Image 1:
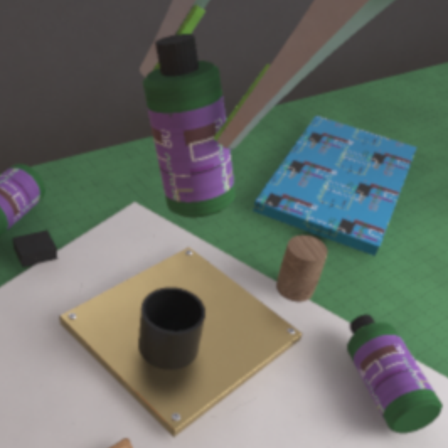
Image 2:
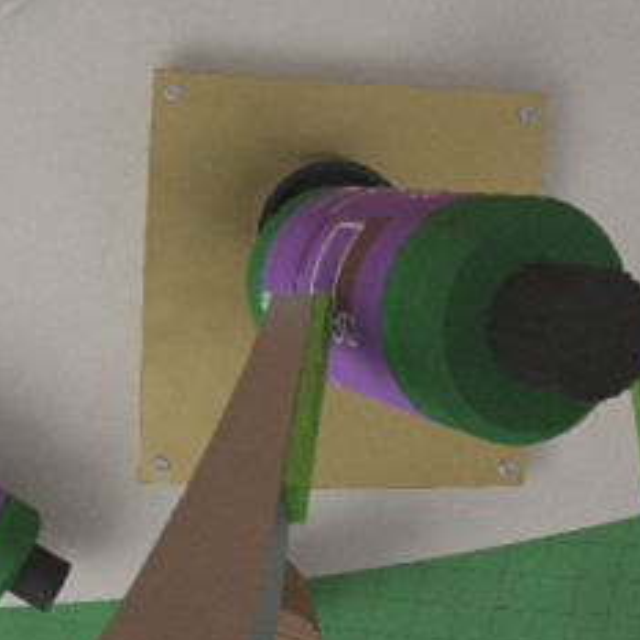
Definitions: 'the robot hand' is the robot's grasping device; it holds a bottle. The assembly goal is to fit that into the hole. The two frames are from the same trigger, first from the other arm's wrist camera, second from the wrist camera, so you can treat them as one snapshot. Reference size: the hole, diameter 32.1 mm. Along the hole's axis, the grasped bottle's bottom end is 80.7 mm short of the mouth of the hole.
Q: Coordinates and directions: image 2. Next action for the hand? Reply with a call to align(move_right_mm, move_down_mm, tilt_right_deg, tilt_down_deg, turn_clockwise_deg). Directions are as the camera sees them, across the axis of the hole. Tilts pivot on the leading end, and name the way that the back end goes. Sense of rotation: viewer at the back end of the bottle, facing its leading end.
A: align(10.9, 3.9, -18, 4, 0)
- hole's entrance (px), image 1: (173, 309)
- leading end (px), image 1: (201, 203)
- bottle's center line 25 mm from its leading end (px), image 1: (193, 151)
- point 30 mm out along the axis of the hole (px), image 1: (178, 269)
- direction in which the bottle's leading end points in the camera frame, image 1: [0.16, 0.83, 0.54]
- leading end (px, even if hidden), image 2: (331, 280)
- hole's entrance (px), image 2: (335, 237)
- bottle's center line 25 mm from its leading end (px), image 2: (404, 296)
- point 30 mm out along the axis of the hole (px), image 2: (353, 256)
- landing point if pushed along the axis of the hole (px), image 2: (288, 221)
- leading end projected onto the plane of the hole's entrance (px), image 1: (182, 324)
